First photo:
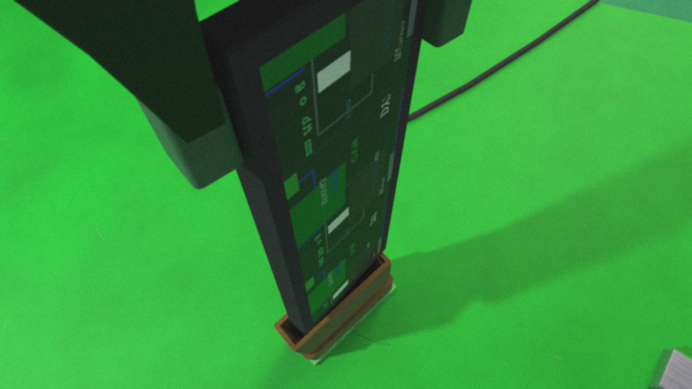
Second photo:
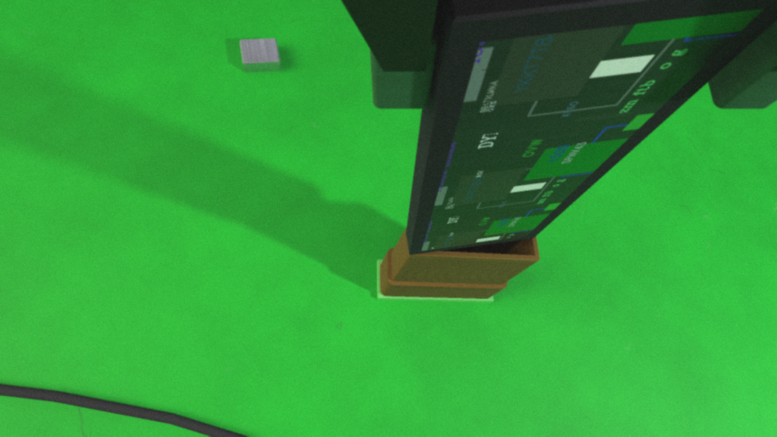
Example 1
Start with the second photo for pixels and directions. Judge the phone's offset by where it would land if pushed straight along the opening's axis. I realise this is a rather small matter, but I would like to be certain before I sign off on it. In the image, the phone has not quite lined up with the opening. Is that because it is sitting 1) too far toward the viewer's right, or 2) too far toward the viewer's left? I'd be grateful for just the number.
2
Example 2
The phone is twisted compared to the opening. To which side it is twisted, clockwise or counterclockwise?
Counterclockwise
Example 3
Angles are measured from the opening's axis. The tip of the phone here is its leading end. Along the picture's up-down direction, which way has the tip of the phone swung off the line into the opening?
Upward
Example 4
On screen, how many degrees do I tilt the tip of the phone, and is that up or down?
6.0°, down
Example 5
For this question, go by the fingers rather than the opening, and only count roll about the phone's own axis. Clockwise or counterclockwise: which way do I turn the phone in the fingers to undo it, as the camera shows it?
clockwise
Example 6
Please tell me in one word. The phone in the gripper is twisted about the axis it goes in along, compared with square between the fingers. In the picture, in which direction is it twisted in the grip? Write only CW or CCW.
CCW
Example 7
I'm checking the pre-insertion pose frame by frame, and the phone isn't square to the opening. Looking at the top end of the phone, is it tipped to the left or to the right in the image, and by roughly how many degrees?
To the left, about 10.7°
